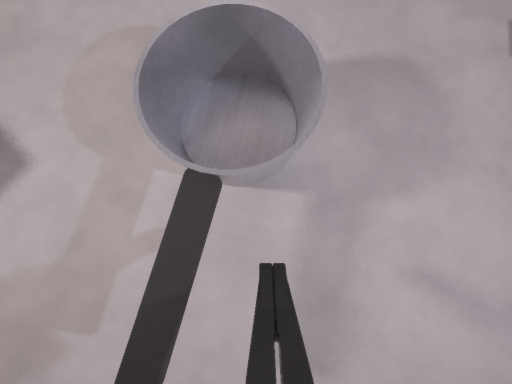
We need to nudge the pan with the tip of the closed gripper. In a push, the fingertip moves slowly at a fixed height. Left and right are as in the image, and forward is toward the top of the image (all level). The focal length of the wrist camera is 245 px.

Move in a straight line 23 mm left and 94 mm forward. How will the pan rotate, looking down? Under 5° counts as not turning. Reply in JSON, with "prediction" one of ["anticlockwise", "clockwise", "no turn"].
{"prediction": "no turn"}

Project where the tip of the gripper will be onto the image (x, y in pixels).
(234, 116)

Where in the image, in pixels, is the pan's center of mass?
(232, 122)

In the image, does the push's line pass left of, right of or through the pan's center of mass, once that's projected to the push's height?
Through it

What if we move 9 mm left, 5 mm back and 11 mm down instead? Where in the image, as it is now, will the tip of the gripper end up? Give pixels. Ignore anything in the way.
(256, 273)
